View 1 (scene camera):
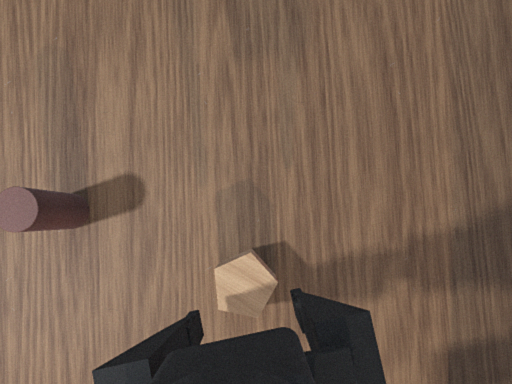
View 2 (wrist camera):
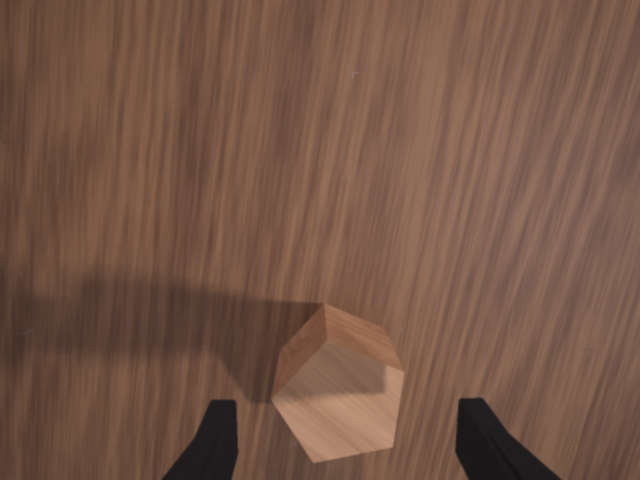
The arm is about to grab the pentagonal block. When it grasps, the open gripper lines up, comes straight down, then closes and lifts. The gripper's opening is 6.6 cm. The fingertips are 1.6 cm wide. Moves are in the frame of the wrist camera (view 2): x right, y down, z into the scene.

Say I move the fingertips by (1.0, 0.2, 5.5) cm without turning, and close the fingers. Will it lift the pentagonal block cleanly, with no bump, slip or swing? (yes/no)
no

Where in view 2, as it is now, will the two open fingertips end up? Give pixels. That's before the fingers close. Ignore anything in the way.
(285, 373) and (435, 372)

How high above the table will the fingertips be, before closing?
2.1 cm

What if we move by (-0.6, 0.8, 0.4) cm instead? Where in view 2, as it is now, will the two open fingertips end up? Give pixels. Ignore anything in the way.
(220, 448) and (431, 446)
